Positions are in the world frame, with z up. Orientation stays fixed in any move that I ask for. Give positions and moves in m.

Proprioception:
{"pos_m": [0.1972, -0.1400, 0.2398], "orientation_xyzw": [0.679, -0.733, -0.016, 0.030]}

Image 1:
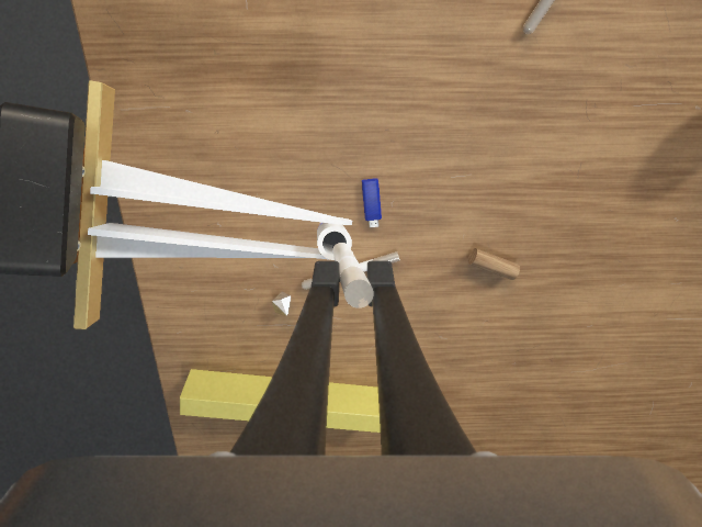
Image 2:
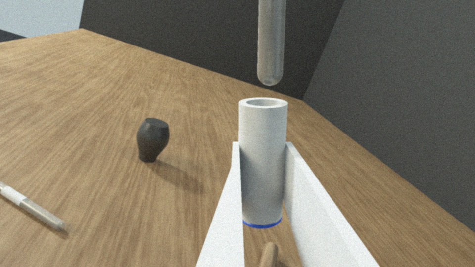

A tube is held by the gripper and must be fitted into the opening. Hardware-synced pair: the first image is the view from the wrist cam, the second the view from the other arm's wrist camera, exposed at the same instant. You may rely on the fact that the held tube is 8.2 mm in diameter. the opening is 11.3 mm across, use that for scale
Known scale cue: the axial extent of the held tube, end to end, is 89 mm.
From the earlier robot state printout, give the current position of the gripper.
[0.1972, -0.1400, 0.2398]
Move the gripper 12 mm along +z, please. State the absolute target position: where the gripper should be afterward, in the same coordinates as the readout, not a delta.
[0.1972, -0.1400, 0.2518]
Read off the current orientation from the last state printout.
[0.679, -0.733, -0.016, 0.030]
